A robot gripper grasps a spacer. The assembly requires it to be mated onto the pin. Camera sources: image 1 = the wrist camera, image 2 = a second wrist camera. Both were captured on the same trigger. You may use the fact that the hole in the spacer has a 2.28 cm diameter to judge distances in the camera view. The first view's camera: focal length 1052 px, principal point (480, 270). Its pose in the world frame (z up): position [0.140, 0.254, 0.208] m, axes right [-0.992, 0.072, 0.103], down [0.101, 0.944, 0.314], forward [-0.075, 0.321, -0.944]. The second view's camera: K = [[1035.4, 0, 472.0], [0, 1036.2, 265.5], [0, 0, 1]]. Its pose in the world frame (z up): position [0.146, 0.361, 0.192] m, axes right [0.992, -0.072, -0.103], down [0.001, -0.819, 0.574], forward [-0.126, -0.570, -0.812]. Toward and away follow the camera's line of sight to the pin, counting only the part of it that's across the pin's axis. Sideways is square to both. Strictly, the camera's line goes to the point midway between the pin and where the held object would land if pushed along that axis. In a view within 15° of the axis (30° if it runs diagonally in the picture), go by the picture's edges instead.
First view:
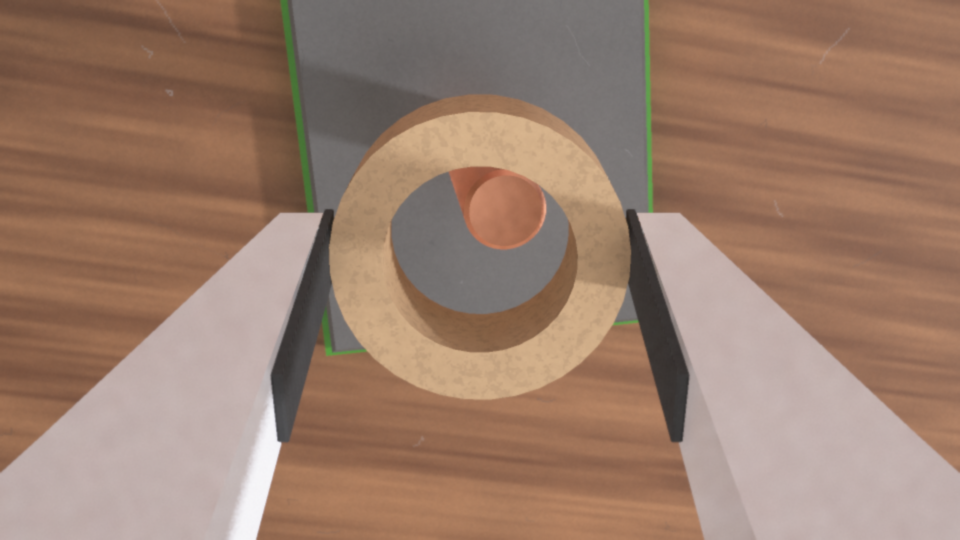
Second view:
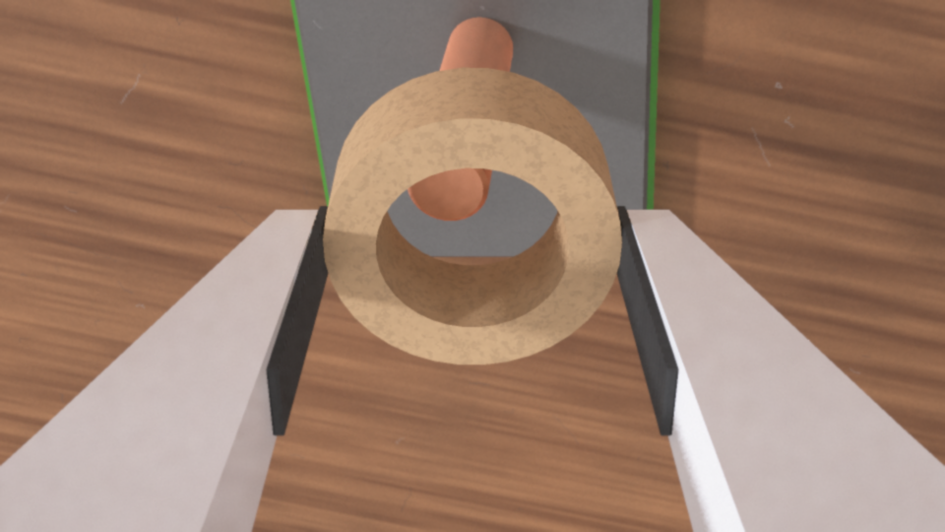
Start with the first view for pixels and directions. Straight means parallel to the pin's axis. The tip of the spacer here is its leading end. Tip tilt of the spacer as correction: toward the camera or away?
As correction, the tip should be tilted 3° toward the camera.
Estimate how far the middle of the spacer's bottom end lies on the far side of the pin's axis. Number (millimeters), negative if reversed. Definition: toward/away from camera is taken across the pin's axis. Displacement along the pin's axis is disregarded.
0.1
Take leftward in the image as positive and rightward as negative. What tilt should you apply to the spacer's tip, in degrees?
5°
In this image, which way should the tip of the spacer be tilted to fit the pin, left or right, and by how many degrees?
Left, 5 degrees
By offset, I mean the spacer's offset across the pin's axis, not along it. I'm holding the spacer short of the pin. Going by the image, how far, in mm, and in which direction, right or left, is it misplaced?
4.1 mm, left
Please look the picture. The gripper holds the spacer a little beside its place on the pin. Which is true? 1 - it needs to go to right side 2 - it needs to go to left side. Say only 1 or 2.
1
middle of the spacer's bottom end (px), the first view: (480, 230)
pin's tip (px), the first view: (505, 211)
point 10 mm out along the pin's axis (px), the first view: (515, 232)
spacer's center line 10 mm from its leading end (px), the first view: (480, 253)
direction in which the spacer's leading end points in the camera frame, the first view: [0.00, -0.31, 0.95]
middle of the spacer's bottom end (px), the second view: (472, 193)
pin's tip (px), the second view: (447, 188)
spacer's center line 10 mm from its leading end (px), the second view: (472, 236)
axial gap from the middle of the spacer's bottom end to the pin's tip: 3.4 mm
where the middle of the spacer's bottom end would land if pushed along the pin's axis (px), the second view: (475, 179)
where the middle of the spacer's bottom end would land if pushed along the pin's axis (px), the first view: (477, 223)
